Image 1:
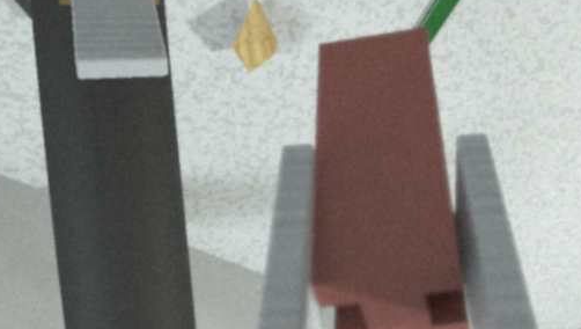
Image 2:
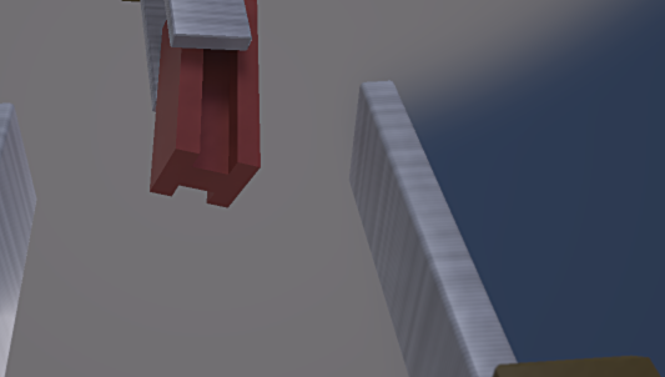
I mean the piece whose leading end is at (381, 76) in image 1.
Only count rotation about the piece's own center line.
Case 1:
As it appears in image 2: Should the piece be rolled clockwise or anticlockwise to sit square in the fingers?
anticlockwise
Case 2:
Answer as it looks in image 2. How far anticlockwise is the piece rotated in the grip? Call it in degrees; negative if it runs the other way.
-7
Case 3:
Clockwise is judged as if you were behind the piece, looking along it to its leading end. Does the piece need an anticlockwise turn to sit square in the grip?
no
